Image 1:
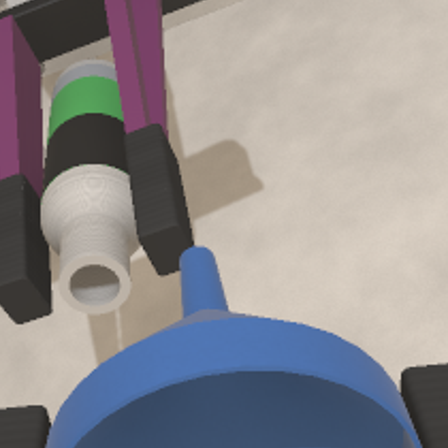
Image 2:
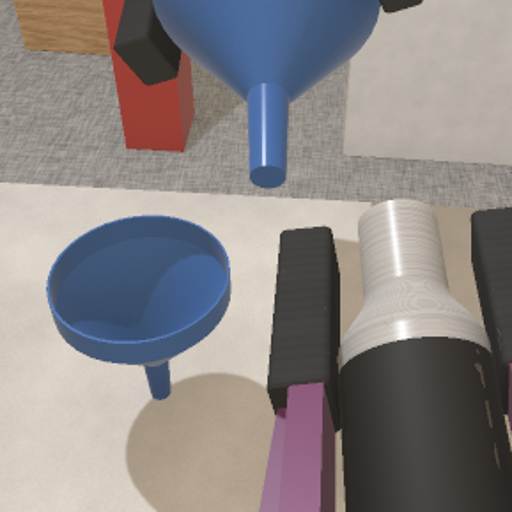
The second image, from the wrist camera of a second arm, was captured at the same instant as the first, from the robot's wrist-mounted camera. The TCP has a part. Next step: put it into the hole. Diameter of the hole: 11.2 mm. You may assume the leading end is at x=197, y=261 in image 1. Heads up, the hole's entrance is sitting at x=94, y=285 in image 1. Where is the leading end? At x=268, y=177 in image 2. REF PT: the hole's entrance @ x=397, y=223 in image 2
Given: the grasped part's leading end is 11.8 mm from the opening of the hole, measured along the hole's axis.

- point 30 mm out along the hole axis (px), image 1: x=94, y=374
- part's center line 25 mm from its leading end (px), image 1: x=209, y=337
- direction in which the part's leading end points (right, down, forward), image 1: [-0.10, -0.62, 0.77]
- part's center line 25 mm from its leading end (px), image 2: x=268, y=90
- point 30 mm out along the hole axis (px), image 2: x=383, y=113
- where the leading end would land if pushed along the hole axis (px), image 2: x=267, y=224
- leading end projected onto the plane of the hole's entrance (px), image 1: x=192, y=230

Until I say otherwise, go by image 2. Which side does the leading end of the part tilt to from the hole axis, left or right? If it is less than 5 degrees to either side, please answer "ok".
ok

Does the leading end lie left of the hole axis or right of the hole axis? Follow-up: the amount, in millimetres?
25.2 mm left

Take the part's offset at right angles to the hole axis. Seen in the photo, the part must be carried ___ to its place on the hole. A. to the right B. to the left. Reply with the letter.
A

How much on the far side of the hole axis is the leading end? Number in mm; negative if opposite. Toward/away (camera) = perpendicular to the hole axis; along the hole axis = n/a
-2.3

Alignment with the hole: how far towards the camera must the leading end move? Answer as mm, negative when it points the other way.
-2.3

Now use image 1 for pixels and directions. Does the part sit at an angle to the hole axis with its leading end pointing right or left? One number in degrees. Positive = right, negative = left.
0
